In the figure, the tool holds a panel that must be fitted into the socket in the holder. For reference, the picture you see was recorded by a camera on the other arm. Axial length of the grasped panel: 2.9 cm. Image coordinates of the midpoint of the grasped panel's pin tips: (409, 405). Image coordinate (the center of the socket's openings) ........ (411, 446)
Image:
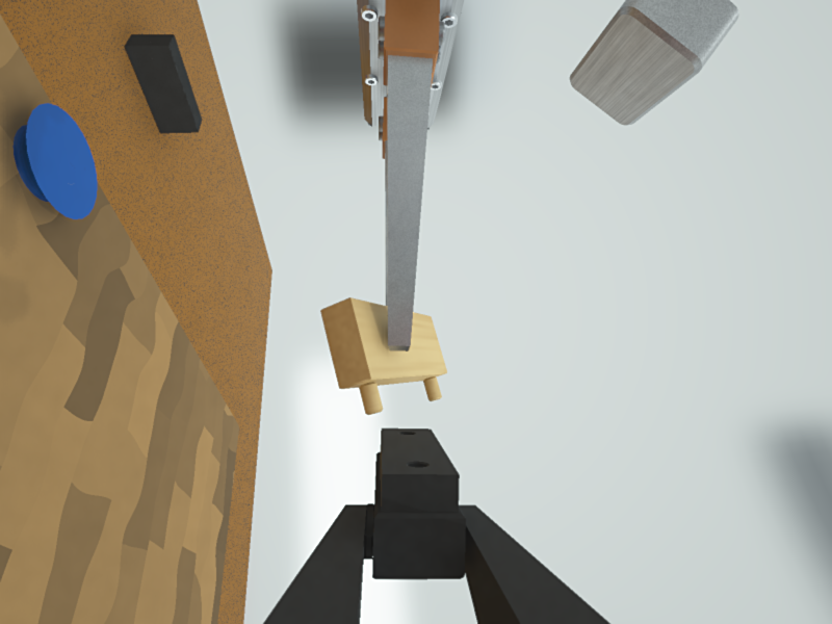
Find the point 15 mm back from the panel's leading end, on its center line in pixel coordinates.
(396, 357)
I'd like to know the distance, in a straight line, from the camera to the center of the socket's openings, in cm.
14.7 cm
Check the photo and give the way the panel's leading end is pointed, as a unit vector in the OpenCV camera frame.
[0.27, 0.94, -0.22]
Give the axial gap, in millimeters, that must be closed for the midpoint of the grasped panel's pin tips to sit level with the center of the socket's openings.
13 mm
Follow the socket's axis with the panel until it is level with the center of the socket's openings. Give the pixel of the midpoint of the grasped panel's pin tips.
(408, 449)
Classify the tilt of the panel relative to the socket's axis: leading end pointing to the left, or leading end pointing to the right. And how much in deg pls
17° right
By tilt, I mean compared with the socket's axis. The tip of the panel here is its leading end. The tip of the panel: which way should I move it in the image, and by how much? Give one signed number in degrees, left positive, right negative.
17°
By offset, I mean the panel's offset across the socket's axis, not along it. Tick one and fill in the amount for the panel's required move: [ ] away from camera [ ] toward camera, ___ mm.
Away from camera, 5 mm
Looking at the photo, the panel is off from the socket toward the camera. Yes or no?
Yes
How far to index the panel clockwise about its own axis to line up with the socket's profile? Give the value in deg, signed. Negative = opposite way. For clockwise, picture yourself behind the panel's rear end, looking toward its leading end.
-28
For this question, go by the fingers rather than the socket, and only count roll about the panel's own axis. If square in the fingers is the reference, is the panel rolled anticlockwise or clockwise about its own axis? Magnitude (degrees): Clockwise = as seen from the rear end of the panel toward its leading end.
27° clockwise
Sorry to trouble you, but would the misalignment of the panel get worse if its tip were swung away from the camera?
No
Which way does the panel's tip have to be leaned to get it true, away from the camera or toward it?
Away
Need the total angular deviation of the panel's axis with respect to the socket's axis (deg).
19
